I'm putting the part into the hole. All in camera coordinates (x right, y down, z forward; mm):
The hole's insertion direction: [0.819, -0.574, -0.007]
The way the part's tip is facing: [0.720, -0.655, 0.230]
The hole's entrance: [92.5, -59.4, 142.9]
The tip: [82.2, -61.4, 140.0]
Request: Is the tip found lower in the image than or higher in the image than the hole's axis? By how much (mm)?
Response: higher, 7.6 mm

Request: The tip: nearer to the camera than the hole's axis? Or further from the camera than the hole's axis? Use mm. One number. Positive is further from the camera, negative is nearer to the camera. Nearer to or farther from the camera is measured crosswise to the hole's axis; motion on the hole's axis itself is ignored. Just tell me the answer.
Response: -3.0

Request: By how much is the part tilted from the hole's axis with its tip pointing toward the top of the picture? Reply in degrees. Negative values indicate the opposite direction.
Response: +7.1

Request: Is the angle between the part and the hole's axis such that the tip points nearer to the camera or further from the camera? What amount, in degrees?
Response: further, 13.8 deg
